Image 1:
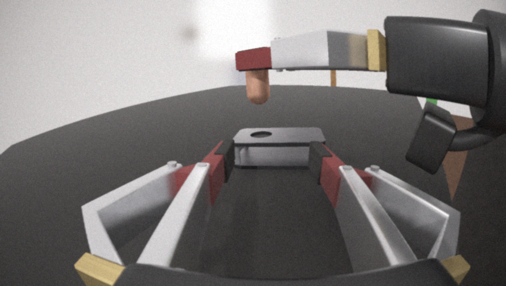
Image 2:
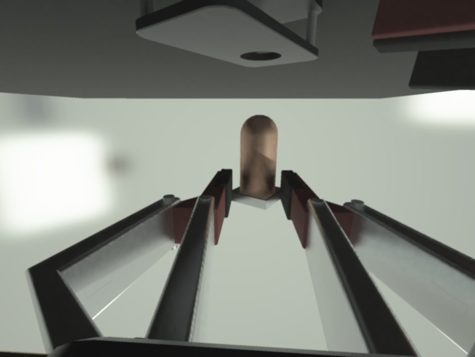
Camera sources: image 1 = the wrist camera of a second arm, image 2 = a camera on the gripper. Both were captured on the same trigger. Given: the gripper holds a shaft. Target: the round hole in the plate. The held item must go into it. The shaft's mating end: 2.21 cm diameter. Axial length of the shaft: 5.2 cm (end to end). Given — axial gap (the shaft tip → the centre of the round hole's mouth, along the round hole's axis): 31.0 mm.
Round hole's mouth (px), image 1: [261, 134]
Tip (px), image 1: [259, 104]
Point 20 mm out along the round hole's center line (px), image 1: [259, 115]
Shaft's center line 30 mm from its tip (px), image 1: [256, 73]
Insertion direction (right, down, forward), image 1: [0.08, 0.94, 0.33]
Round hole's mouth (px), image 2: [260, 56]
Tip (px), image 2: [259, 114]
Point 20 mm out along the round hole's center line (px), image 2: [259, 94]
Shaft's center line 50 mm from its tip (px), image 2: [257, 196]
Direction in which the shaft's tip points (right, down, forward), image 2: [0.01, -0.97, -0.26]
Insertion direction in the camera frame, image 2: [0.01, -0.97, -0.26]
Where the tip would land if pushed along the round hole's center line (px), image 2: [261, 56]
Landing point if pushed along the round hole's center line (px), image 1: [261, 134]

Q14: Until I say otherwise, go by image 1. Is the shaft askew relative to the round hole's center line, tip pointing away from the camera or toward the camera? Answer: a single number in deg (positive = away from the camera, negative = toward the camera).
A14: 0

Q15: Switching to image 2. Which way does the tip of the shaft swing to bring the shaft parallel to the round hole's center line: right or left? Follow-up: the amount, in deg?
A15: 0°
